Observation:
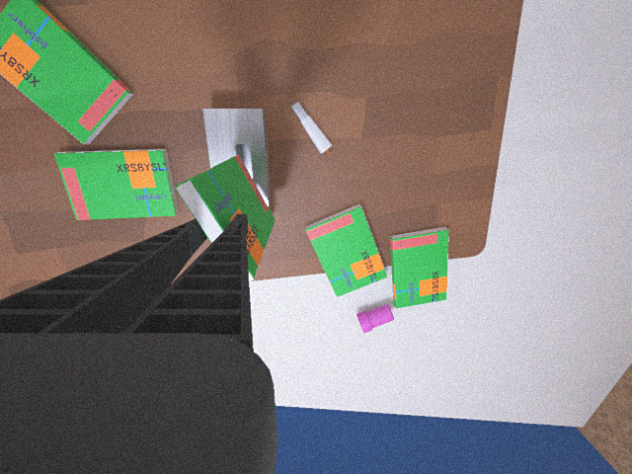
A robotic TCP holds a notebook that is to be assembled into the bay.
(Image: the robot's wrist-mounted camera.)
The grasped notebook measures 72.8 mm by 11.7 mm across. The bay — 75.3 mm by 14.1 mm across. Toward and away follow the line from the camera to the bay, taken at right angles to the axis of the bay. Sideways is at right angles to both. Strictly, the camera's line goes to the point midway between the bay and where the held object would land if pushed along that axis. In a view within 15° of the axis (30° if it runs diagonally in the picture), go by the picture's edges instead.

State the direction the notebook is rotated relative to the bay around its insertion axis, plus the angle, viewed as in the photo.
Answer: counterclockwise, 25.3°

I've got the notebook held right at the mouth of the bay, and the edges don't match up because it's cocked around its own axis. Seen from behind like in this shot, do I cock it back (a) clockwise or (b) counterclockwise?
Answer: a

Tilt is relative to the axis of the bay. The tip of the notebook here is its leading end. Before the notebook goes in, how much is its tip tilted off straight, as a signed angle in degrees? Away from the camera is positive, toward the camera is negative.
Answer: -3.1°

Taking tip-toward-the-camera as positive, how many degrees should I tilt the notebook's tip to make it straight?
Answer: -3.1 degrees

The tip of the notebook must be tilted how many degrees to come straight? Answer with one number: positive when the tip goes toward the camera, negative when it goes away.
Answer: -3.1°

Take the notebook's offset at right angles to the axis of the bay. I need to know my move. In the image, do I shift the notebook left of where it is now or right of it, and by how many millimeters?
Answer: Left of it, 10 mm

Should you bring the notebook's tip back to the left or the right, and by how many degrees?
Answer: The left, 3.5°

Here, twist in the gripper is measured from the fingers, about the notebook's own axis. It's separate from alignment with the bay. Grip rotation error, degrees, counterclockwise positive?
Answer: +25.3°

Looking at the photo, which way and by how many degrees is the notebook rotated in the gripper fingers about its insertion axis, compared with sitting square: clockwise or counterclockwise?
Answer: counterclockwise, 25.3°
